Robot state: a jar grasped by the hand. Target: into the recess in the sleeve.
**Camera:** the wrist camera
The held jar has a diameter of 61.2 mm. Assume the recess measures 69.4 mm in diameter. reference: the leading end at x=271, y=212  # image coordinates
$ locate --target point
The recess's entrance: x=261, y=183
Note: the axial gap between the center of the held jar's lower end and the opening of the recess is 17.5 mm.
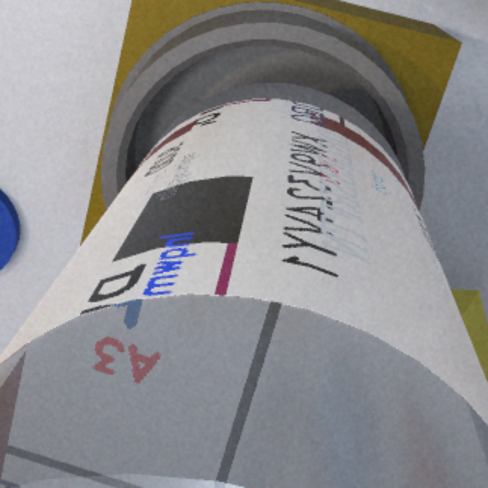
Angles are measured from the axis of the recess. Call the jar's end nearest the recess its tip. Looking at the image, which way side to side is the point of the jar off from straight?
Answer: Right
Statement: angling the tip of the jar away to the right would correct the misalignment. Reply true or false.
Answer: false
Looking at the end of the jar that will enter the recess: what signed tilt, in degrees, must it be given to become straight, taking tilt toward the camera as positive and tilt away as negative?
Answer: 3°
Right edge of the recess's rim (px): x=400, y=171
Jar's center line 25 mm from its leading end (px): x=265, y=259
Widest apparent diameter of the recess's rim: 276 px
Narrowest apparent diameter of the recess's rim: 255 px
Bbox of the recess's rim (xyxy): [124, 48, 400, 303]
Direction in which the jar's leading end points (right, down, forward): [0.14, -0.25, 0.96]
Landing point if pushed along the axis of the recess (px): x=268, y=183
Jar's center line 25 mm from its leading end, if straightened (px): x=277, y=264
